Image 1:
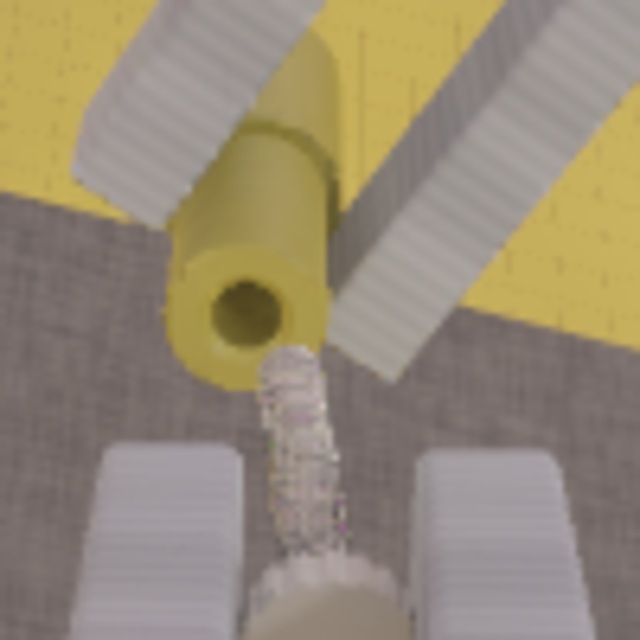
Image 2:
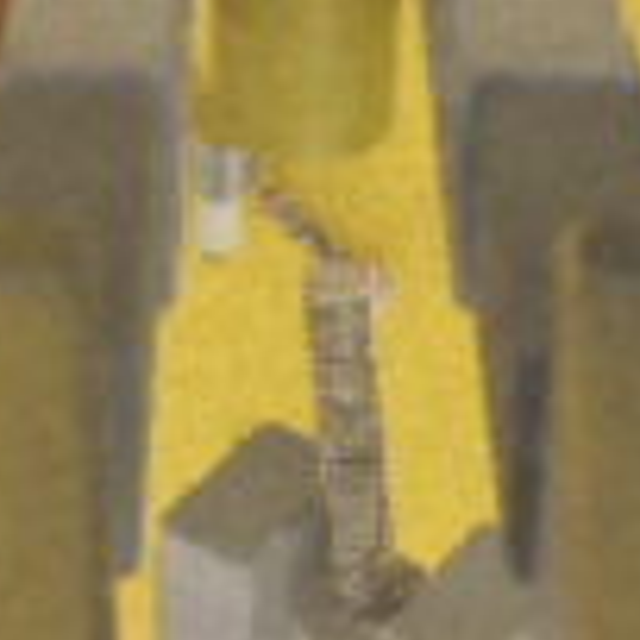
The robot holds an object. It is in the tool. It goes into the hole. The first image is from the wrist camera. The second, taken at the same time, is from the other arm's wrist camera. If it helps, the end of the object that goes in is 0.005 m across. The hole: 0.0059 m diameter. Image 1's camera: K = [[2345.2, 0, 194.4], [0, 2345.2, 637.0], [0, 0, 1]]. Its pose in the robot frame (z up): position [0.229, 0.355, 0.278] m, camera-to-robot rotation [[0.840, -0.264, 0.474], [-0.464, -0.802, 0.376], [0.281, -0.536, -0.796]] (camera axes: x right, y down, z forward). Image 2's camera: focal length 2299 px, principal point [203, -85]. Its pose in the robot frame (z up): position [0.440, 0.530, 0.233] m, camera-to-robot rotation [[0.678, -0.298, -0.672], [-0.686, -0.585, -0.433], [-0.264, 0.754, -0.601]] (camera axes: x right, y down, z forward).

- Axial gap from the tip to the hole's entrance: 1.20 cm
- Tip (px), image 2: [333, 277]
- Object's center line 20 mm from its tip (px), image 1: [309, 516]

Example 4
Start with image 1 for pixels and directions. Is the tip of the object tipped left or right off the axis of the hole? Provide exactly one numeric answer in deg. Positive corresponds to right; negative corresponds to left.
-5

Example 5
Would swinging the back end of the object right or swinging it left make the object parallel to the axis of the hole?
Left

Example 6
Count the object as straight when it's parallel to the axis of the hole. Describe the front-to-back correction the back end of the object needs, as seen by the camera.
Leaning toward the camera

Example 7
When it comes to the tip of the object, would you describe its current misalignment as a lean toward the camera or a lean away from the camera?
Toward
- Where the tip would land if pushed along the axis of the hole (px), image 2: [335, 141]

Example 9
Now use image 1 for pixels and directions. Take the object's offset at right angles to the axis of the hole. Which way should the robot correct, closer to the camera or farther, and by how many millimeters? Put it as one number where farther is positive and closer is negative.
+1.5 mm

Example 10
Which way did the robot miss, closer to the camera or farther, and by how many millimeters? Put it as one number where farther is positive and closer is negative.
-1.5 mm
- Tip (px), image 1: [289, 371]
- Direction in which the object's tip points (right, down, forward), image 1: [-0.03, -0.59, 0.81]
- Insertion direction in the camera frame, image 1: [0.04, -0.54, 0.84]
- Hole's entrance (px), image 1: [246, 320]
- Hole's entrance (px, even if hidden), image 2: [303, 116]
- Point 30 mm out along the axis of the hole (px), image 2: [300, 436]
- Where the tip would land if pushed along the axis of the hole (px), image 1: [291, 305]

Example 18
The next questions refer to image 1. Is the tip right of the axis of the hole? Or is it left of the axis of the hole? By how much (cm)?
0.36 cm right

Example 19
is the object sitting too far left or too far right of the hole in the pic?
too far right
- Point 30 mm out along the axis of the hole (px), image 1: [235, 503]
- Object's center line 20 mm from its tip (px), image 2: [355, 482]

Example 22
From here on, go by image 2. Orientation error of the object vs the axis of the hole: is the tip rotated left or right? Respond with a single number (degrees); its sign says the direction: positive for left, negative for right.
+6

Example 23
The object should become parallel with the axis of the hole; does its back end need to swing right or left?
Left
